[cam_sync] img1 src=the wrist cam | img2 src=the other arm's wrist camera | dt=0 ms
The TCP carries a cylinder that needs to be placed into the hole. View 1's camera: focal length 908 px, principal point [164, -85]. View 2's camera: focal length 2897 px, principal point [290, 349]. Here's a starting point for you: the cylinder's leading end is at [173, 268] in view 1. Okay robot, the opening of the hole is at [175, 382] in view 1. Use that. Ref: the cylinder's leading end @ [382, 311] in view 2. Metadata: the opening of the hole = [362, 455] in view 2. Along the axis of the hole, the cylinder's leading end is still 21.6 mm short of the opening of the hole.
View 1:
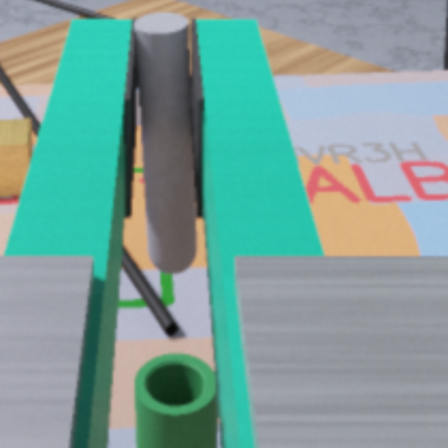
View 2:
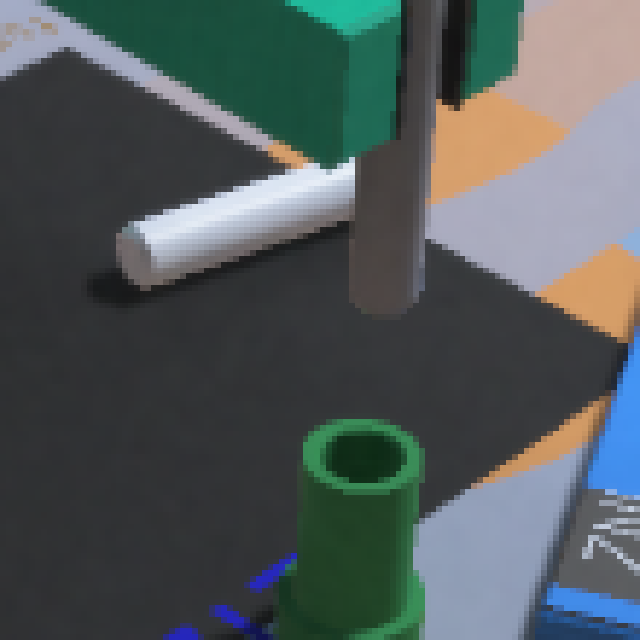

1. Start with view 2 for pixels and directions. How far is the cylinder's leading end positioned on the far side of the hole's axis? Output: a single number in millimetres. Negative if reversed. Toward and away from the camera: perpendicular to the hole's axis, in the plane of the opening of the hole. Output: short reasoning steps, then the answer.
View 2: bottom at [382, 311], hole at [362, 455]
View 1: bottom at [173, 268], hole at [175, 382]
Let g be the gap along the axis, d the offset away from view 2's camera, and s the offset to the right in view 2
s ≈ 1.1 mm
In view 2 it looks 16.6 mm out along the axis: 0.79 g + 0.61 d = 16.6
In view 1 it looks 17.1 mm out along the axis: 0.75 g - 0.43 d + 0.5 s = 17.1
Solving: g = 21.6 mm, d = -0.8 mm
So: -0.8
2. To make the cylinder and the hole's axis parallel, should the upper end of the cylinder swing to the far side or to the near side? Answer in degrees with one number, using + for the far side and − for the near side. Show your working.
If it were straight, the cylinder would be seen about 55° from end-on
It's seen about 57° from end-on
Its upper end leans 57 - 55 = 2° to the far side, so its bottom points to the near side
So: -2
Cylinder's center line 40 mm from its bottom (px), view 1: [162, 51]
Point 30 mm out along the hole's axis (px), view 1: [172, 229]
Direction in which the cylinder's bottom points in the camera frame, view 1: [0.05, 0.96, 0.27]
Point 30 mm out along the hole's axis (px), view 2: [378, 245]
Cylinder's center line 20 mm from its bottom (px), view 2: [394, 160]
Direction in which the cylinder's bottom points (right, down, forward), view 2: [-0.05, 0.83, 0.55]
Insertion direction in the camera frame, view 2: [-0.05, 0.81, 0.58]
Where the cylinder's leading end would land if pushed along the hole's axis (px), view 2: [370, 460]
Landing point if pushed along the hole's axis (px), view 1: [175, 376]
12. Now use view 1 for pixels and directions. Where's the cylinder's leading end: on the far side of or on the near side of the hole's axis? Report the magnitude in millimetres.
Far side, 1.4 mm
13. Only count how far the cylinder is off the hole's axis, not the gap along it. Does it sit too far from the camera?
Yes.
